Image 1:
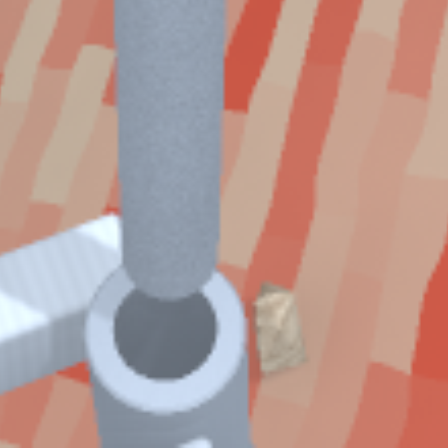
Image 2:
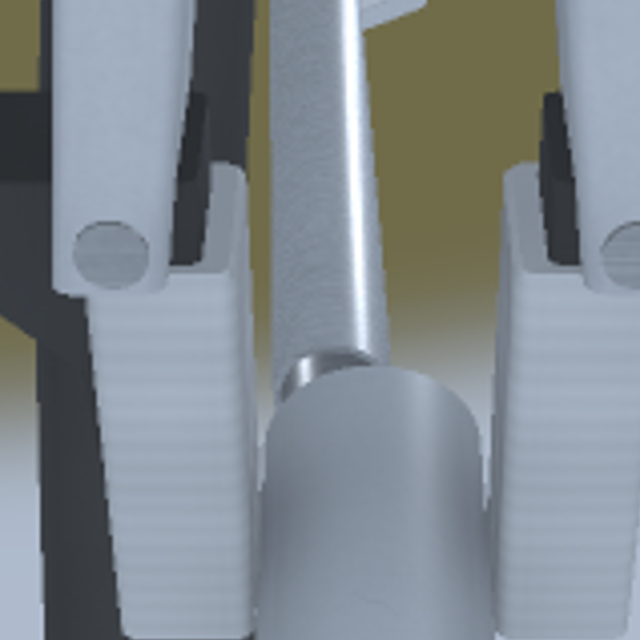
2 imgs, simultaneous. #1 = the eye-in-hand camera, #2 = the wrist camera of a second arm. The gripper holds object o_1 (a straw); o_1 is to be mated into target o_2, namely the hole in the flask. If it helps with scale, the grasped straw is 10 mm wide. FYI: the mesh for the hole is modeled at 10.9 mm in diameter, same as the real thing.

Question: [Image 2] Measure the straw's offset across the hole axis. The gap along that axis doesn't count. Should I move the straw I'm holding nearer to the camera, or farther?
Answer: I should move it nearer.
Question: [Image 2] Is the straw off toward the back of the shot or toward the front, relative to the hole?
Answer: Toward the back
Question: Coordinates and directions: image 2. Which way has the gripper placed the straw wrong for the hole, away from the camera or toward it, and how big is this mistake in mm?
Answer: Away from the camera, 2.2 mm.
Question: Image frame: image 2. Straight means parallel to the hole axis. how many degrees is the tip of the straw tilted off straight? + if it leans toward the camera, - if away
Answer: +3°
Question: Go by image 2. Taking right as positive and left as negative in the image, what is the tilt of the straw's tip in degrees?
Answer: 2°
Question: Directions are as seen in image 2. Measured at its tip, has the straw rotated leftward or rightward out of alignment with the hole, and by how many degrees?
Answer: Rightward, 2°
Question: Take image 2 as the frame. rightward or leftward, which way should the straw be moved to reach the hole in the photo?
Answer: rightward
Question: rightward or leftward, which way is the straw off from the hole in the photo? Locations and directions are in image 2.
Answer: leftward
